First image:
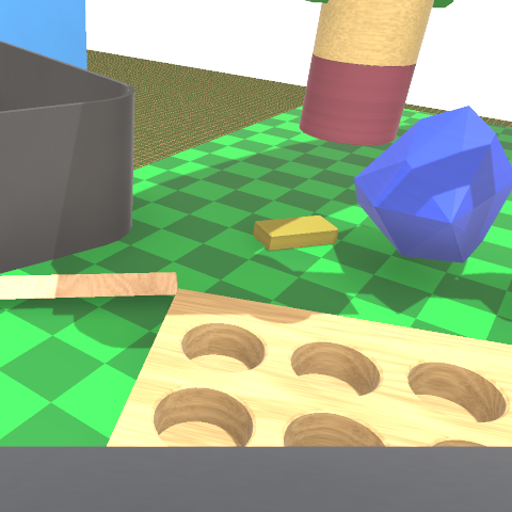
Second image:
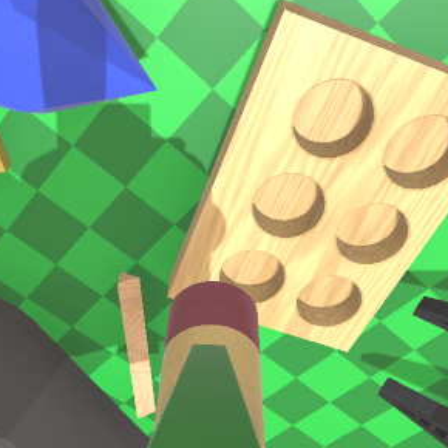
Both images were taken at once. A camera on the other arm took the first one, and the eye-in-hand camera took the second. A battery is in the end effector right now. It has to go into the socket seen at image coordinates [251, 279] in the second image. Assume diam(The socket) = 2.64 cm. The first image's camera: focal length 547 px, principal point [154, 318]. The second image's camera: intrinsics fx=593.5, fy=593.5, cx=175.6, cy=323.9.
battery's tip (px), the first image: [346, 132]
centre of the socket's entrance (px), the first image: [223, 344]
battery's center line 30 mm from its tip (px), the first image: [374, 10]
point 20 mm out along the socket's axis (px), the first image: [231, 290]
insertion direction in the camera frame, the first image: [-0.04, 0.83, 0.56]
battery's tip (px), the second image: [213, 316]
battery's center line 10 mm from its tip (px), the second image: [212, 338]
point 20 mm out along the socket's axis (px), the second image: [253, 310]
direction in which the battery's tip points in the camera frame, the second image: [0.07, -0.64, 0.76]
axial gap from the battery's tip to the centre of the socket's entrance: 62 mm
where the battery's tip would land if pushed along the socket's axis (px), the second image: [216, 211]
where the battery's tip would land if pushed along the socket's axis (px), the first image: [303, 317]
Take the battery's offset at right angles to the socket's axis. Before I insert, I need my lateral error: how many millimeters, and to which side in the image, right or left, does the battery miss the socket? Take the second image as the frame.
13 mm, left
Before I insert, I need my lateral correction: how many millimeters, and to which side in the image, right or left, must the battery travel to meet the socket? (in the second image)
13 mm, right
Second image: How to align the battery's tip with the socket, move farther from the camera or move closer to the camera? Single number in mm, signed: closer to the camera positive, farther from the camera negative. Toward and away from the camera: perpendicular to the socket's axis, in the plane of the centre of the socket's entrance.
-31
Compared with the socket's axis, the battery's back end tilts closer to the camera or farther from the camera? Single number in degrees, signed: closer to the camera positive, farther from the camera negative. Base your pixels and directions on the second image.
0
